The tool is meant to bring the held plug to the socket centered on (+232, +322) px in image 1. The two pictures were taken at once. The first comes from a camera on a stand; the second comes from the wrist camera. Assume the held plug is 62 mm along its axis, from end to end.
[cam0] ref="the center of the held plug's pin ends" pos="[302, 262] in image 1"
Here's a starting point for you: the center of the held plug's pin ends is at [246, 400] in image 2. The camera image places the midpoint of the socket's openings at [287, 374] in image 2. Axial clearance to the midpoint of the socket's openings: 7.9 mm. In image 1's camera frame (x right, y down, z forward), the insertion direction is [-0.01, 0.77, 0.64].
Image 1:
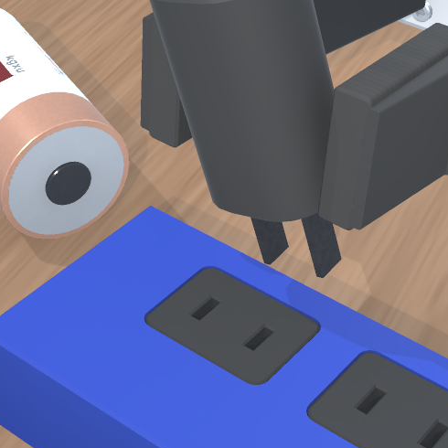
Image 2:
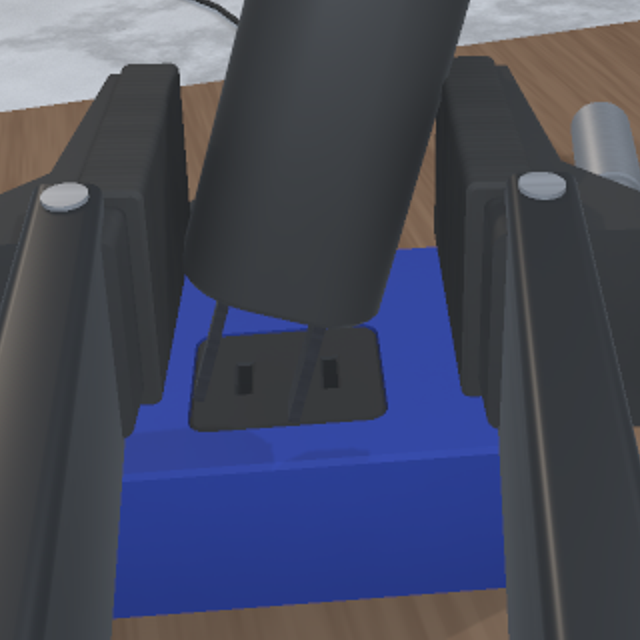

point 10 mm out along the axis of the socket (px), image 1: [236, 283]
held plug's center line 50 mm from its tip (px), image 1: [239, 32]
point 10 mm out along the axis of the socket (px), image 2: [282, 317]
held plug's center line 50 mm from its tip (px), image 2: [342, 47]
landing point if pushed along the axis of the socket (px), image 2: [251, 448]
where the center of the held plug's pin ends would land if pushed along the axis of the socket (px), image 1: [298, 293]
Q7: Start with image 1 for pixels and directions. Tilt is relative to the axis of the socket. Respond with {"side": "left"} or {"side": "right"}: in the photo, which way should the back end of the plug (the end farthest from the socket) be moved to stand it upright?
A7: {"side": "right"}
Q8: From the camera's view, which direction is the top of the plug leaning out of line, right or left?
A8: Left
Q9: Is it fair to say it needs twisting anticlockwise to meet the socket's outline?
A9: Yes
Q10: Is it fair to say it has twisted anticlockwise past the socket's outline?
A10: No
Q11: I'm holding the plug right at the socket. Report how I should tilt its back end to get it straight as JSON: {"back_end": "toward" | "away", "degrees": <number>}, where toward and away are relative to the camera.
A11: {"back_end": "toward", "degrees": 3}
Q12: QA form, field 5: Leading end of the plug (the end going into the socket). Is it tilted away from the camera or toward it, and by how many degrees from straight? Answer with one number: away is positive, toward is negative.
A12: -3°
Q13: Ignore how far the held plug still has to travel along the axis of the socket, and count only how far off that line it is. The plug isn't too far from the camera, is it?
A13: Yes, it is.
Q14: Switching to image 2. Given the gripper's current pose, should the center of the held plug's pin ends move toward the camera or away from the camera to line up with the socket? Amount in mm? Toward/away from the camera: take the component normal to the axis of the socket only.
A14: away, 15 mm
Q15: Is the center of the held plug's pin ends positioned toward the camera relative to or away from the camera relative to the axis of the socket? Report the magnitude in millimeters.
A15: toward, 15 mm
